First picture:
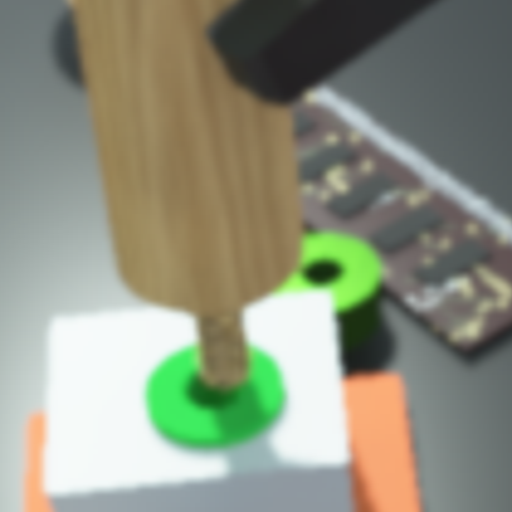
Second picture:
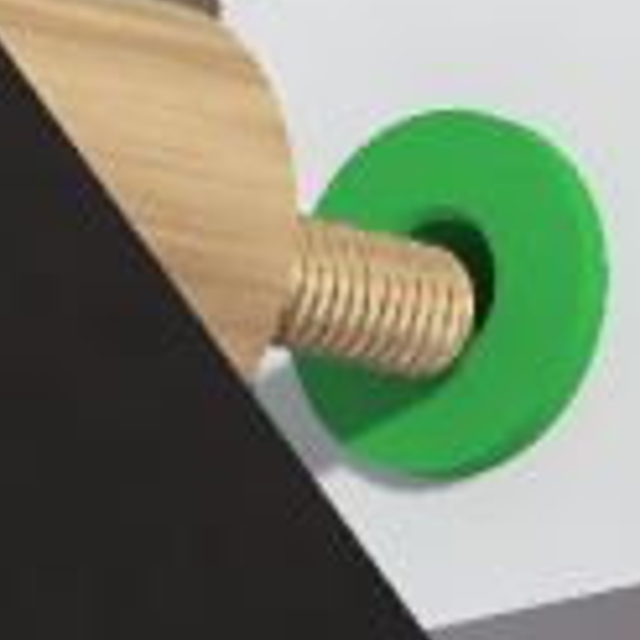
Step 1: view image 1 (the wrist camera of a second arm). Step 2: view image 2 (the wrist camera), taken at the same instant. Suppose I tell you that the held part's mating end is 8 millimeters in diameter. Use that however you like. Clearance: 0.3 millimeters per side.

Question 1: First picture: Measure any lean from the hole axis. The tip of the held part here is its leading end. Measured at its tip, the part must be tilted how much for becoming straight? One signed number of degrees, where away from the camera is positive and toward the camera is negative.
-3°
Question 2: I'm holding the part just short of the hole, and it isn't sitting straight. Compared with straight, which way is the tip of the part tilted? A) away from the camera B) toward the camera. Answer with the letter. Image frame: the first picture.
A
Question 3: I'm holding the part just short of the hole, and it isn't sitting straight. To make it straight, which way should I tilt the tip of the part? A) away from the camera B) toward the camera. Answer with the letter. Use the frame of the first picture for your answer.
B
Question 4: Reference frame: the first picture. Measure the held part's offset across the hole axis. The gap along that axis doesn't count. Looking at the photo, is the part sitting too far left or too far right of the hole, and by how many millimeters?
Too far right, 2.3 mm
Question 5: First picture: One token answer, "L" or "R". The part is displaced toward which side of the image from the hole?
R
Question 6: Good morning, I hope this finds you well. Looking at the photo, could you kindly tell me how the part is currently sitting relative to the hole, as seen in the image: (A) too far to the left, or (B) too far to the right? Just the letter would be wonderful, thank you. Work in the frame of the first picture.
B
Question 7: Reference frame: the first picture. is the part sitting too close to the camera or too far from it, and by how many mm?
too far from the camera, 1.0 mm
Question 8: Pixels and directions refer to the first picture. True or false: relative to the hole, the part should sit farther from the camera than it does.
False
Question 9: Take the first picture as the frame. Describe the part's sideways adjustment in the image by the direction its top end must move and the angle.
Left, 2°
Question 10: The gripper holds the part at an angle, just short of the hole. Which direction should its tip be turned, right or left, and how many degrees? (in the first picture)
Right, 2 degrees
